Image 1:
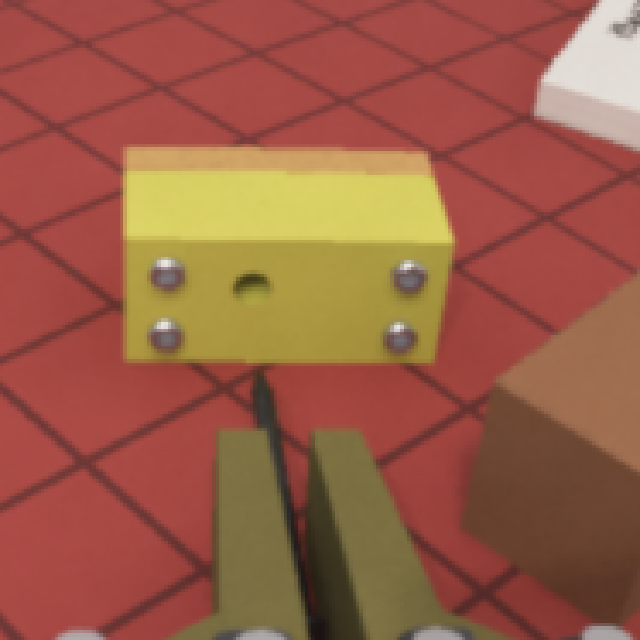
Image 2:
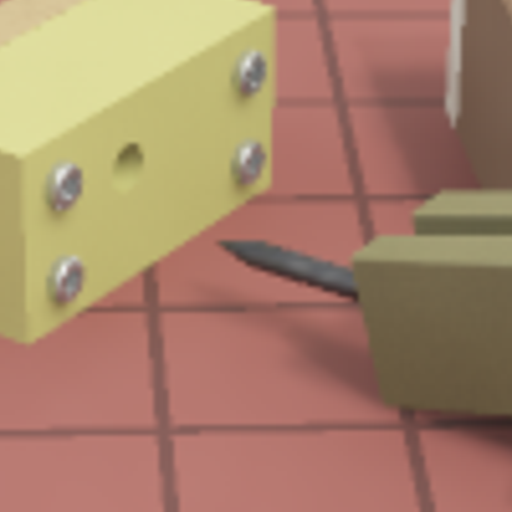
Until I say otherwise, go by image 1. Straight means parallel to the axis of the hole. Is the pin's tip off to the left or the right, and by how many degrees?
The left, 2°

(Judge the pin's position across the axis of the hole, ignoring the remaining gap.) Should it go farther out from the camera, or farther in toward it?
Farther in toward the camera, 5 mm.

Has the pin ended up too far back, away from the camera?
Yes

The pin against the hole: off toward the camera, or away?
away
